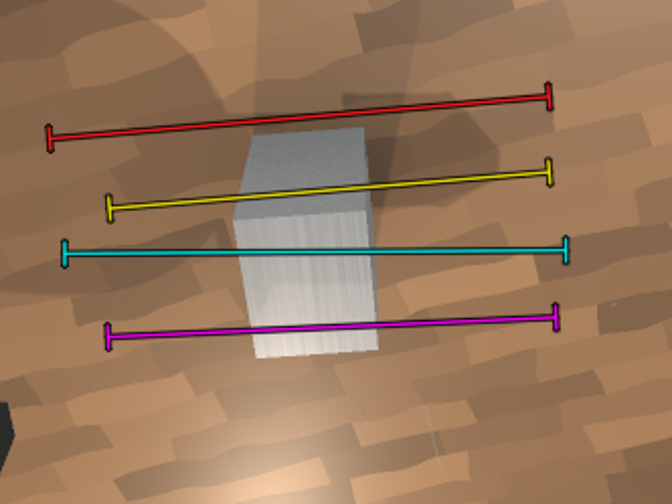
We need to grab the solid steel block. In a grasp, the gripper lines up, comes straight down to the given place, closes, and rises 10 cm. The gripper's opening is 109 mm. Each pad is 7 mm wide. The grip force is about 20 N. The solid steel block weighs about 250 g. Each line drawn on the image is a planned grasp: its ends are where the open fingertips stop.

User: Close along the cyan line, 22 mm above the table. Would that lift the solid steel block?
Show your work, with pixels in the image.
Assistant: Open fingertips: [64, 253] and [565, 250]
Way in: clear.
The fingers overlap it by 14 mm from their tips.
Width at the pads: 26 mm
Once gripped, the pads press on it head-on.
Weight: about 250 g
Center of mass: [312, 237], 1 mm horizontally from the middle of where it's gripped
The pads can hold that.
Answer: Yes
